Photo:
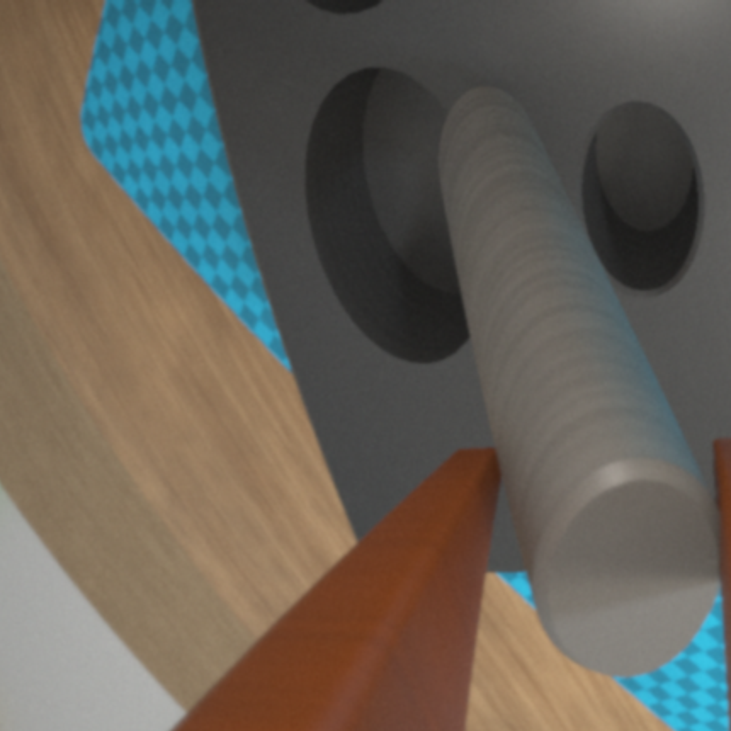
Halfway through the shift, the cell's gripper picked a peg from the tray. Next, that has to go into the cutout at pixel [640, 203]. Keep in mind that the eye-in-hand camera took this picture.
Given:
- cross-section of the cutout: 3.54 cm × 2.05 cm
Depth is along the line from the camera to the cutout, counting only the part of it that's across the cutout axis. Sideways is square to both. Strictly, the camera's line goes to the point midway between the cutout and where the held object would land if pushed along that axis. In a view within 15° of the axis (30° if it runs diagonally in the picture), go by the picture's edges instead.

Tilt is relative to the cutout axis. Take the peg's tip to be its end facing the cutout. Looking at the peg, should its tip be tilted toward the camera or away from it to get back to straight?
away
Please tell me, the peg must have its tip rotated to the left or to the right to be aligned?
To the right.
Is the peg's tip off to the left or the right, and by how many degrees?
The left, 20°
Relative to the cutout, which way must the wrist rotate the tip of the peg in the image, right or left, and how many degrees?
Right, 20 degrees
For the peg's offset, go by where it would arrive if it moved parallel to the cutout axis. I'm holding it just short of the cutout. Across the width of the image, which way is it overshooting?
To the left.
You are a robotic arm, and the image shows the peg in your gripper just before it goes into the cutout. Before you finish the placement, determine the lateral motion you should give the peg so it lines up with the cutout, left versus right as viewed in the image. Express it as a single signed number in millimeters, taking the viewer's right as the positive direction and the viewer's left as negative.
+25.2 mm
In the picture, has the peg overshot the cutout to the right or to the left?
It has overshot to the left.
